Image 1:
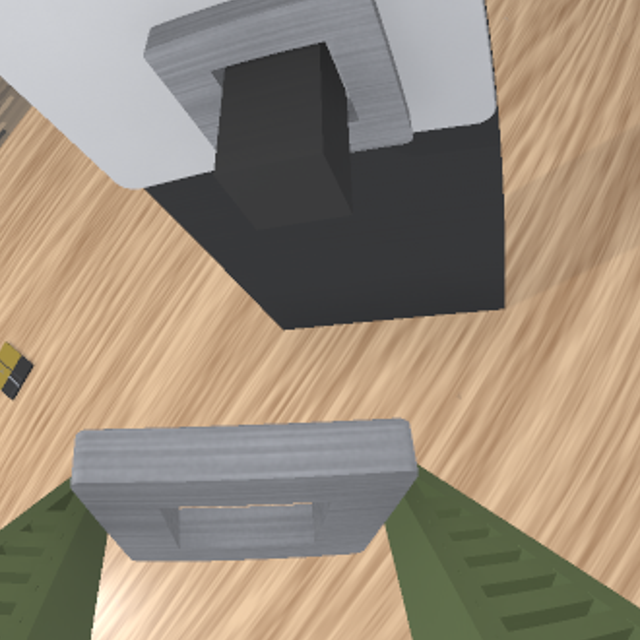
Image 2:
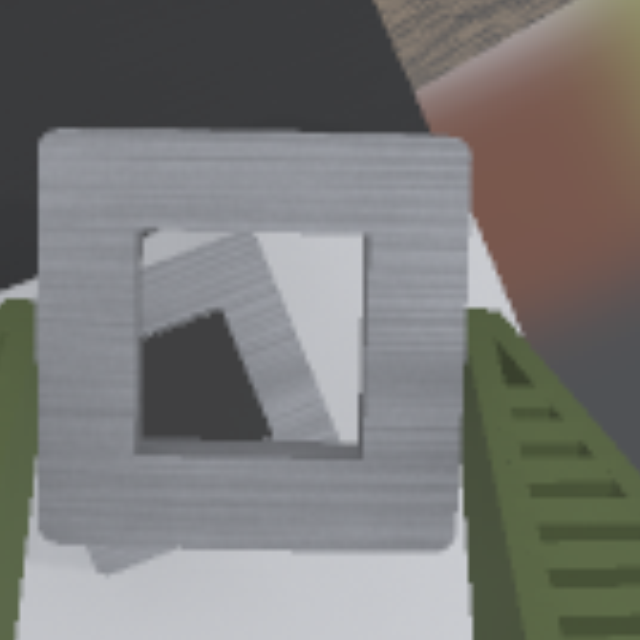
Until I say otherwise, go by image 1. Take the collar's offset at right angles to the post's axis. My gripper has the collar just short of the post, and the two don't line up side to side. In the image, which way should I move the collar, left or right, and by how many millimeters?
Right, 5 mm
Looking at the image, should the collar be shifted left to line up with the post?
No
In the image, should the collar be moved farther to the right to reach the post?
Yes
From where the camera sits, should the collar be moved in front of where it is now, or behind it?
in front
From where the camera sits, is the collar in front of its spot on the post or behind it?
behind
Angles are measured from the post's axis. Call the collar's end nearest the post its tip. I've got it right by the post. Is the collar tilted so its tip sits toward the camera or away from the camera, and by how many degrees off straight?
Tip away from the camera, 14°
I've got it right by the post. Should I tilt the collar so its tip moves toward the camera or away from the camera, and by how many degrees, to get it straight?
Tip toward the camera, 14°
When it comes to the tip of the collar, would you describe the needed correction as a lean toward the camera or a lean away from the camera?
Toward
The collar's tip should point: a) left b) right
b
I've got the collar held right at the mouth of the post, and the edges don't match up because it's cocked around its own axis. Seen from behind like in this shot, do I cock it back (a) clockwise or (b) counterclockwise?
b
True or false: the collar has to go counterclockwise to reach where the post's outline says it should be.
True.
